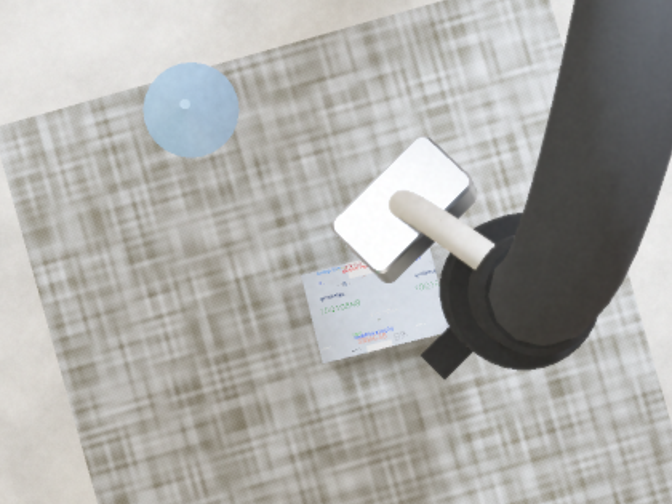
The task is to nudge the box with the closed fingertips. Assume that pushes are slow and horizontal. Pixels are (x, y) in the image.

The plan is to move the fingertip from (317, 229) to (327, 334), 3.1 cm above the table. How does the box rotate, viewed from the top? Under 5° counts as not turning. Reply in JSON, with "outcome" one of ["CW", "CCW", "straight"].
{"outcome": "CCW"}
